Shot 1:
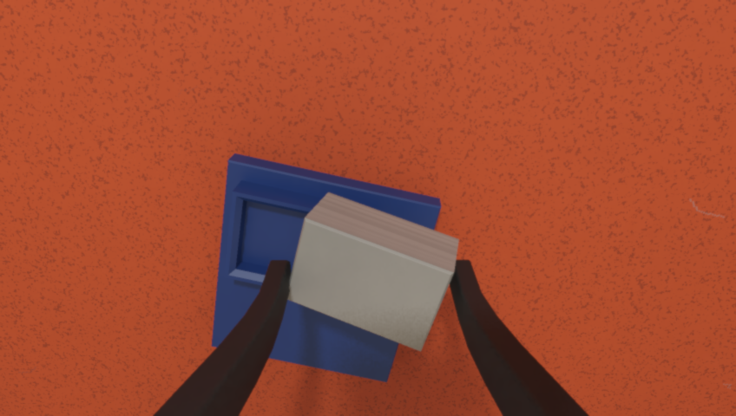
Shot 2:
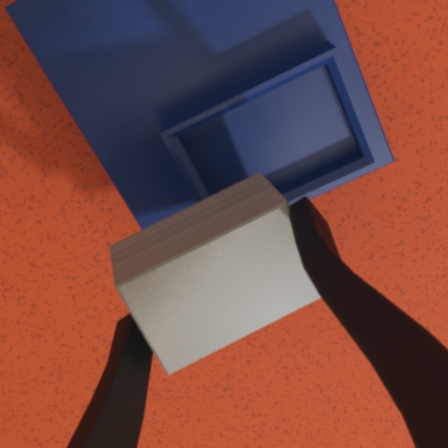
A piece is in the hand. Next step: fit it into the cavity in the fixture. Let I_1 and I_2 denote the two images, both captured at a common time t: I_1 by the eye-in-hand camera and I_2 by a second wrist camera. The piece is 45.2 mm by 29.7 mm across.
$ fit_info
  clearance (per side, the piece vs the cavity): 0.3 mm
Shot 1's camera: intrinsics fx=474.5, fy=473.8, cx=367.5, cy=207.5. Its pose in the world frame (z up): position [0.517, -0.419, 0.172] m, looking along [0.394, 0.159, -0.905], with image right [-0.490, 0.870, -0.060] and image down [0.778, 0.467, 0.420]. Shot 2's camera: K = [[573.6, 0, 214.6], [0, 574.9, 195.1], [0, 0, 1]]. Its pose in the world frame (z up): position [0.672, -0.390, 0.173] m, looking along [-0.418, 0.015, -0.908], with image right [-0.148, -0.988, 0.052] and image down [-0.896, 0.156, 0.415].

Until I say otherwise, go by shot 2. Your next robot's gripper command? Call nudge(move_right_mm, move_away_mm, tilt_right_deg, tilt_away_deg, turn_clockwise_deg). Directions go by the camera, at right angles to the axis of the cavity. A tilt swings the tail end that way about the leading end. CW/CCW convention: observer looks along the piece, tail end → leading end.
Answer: nudge(24.7, -20.8, -10, 2, -3)
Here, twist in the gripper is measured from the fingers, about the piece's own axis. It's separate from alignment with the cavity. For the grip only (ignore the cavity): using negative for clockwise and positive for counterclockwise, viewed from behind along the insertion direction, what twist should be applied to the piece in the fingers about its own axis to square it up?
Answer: 16°
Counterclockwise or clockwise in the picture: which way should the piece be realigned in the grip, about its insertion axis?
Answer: counterclockwise
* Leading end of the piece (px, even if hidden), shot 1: (380, 252)
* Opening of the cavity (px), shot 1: (297, 251)
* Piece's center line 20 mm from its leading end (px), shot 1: (366, 281)
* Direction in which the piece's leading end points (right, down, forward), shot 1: [0.24, -0.36, 0.90]
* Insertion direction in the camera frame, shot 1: [0.06, -0.42, 0.91]
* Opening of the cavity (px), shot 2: (273, 149)
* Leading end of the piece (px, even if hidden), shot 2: (205, 251)
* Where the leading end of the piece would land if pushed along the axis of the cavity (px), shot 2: (204, 230)
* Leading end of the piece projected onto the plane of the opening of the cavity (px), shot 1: (381, 235)
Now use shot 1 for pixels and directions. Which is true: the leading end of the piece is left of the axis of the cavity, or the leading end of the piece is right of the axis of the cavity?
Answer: Right
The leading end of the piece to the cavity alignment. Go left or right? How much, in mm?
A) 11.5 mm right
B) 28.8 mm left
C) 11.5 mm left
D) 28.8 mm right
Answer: B
